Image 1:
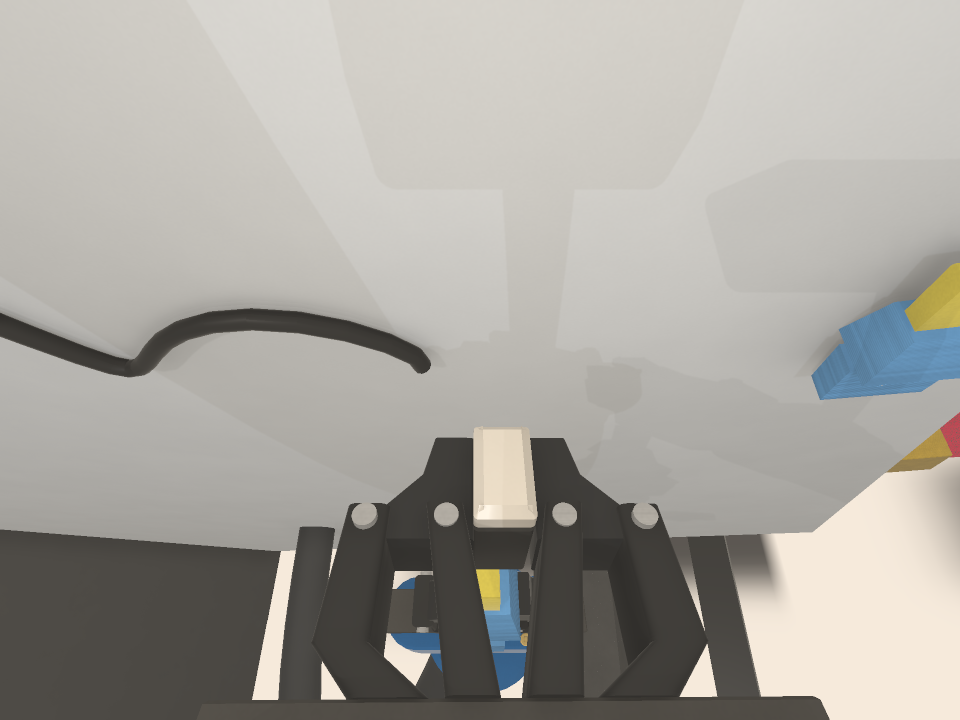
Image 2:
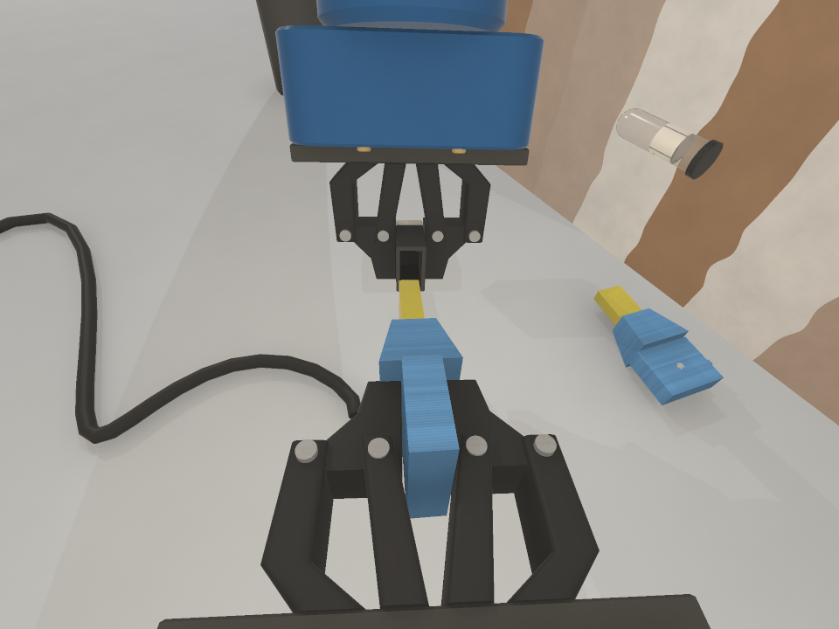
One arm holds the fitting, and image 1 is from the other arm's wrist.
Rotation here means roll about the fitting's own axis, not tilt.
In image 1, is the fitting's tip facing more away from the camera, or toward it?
Toward
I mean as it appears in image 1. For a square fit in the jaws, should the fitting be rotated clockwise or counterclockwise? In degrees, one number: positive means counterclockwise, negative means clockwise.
0
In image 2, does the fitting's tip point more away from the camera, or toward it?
Away
